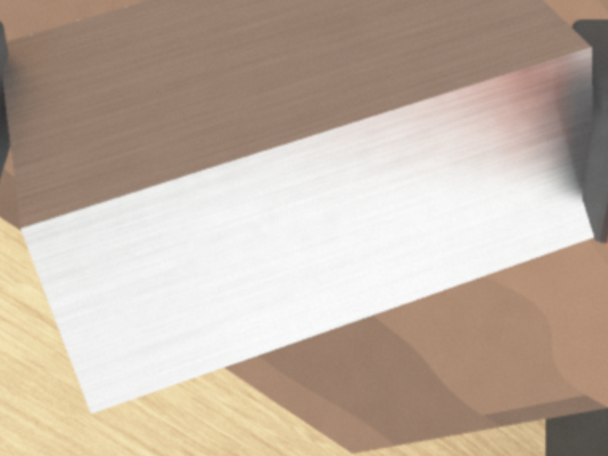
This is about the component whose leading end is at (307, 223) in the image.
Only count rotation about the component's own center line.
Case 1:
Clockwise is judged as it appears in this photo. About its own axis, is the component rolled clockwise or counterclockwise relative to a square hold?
Counterclockwise
